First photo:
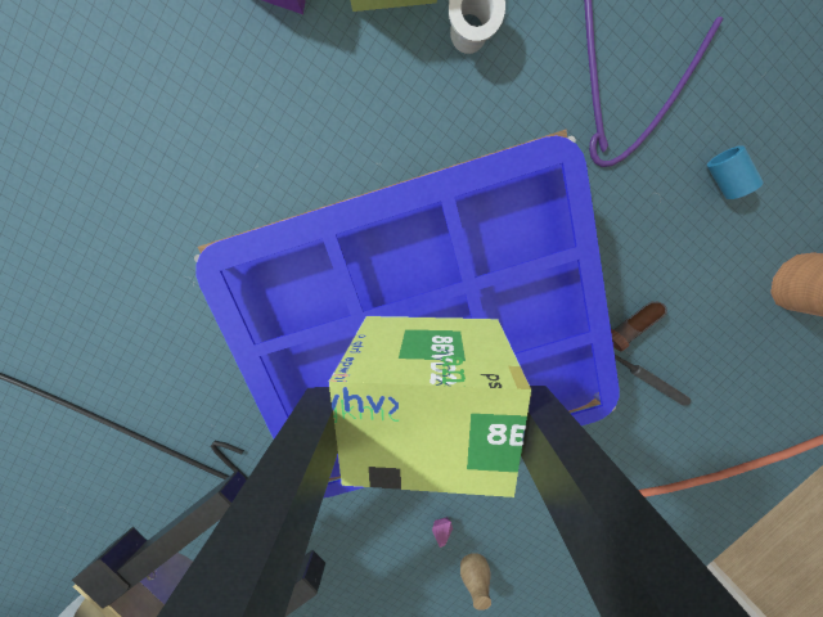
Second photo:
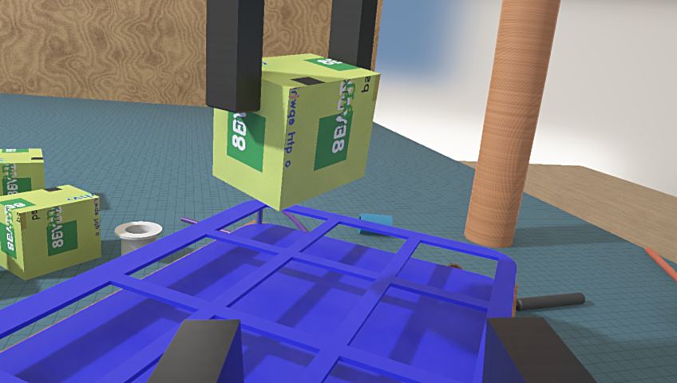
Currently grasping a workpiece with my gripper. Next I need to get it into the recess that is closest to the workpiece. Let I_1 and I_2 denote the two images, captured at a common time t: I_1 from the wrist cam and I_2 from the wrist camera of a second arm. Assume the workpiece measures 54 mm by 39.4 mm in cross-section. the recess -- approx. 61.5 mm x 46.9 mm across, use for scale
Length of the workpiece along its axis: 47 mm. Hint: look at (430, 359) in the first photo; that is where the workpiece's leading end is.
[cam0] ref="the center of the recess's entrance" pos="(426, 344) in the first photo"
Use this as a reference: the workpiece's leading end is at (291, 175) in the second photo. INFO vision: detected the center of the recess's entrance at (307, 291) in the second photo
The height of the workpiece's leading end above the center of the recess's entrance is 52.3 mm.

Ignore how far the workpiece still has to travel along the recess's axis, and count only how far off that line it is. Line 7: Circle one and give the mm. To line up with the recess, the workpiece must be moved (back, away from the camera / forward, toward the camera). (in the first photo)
Back, away from the camera, 12.9 mm
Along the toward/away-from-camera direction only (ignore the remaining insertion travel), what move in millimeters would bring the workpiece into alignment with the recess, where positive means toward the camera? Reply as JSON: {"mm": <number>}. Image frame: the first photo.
{"mm": -12.9}
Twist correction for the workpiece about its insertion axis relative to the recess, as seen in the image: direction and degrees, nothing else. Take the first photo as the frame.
counterclockwise 17°
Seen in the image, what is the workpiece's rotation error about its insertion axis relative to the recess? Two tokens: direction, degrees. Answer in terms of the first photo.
clockwise 17
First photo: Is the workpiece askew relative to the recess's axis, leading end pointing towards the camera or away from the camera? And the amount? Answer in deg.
towards, 5 deg
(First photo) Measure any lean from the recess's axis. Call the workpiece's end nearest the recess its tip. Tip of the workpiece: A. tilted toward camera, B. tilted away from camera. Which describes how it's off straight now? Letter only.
A
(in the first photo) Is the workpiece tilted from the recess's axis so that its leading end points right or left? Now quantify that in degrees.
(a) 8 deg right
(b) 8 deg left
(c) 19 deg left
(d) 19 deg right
a
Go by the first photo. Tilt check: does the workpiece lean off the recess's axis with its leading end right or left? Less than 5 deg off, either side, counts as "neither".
right
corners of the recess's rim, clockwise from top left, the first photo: (366, 323), (465, 293), (484, 363), (390, 390)
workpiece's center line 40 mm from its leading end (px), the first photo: (427, 425)
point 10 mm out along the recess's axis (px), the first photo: (428, 350)
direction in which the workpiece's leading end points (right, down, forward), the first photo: [0.08, -0.36, 0.93]
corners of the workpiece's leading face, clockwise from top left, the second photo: (212, 175), (301, 149), (364, 176), (279, 211)
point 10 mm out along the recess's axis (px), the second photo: (309, 271)
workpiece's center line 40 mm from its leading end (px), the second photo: (300, 85)
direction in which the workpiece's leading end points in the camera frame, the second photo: [-0.13, 0.89, 0.43]
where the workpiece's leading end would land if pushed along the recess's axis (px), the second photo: (283, 283)
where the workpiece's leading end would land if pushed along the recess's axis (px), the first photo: (421, 324)
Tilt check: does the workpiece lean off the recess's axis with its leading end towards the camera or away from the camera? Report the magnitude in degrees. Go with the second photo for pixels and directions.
away, 10 deg
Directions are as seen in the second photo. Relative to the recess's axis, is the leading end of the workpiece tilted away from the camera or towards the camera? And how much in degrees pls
away, 10 deg
